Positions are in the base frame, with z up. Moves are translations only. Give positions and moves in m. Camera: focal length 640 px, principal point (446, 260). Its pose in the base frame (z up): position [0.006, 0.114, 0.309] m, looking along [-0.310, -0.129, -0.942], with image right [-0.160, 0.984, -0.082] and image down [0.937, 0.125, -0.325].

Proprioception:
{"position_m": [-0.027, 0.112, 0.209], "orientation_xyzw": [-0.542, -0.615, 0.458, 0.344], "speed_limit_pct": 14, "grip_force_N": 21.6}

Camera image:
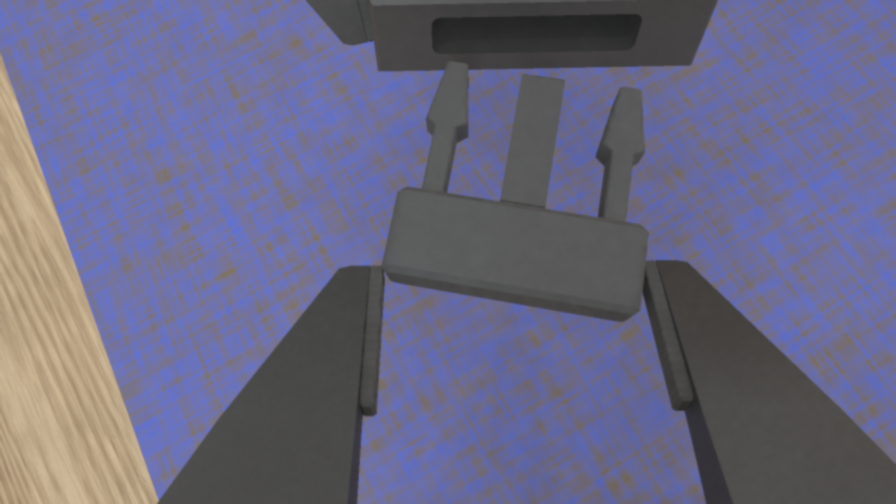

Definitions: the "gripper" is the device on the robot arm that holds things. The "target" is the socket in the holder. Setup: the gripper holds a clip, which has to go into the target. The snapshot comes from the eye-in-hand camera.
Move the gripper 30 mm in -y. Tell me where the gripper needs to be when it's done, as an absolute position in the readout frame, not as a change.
[-0.027, 0.082, 0.209]

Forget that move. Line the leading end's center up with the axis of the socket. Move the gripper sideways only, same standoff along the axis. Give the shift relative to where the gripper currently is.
[0.000, 0.000, 0.000]

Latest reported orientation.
[-0.542, -0.615, 0.458, 0.344]
